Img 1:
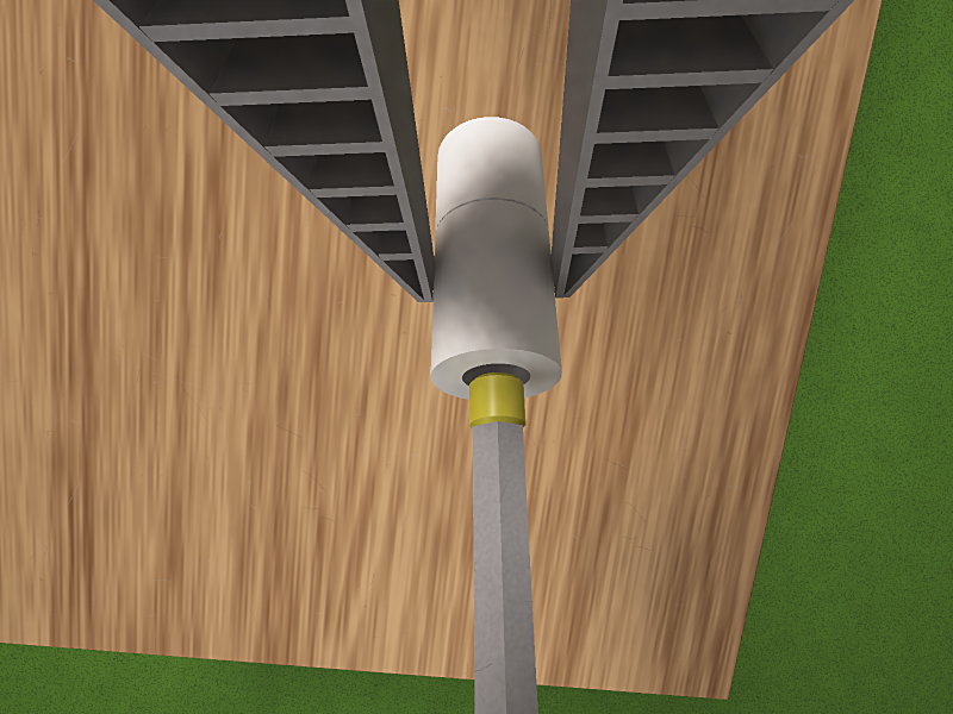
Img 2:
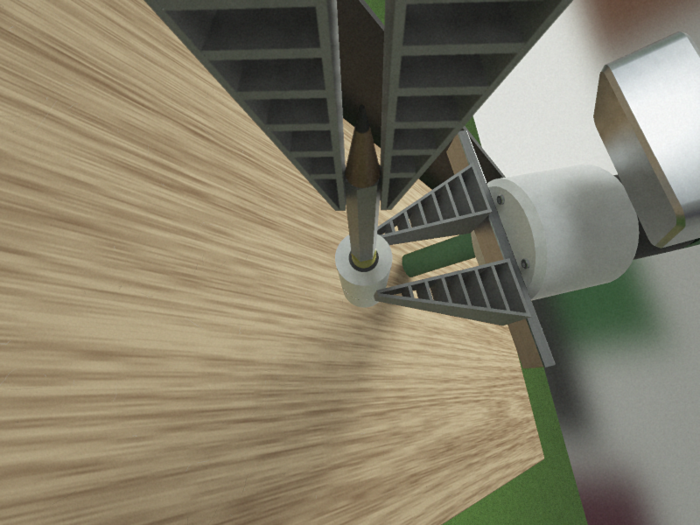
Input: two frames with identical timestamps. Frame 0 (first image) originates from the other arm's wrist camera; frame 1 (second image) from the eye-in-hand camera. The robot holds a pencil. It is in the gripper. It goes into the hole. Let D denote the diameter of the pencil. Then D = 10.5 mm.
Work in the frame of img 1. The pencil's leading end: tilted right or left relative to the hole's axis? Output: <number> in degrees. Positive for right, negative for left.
0
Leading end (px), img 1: [496, 381]
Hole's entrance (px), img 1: [496, 377]
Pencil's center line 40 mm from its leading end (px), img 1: [503, 612]
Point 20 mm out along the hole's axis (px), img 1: [499, 481]
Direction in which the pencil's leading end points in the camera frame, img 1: [-0.02, -0.89, 0.45]
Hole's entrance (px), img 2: [363, 257]
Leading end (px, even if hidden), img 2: [363, 257]
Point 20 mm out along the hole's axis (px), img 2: [363, 242]
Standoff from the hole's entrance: 0.7 mm
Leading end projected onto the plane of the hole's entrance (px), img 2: [363, 257]
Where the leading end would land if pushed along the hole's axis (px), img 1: [496, 377]
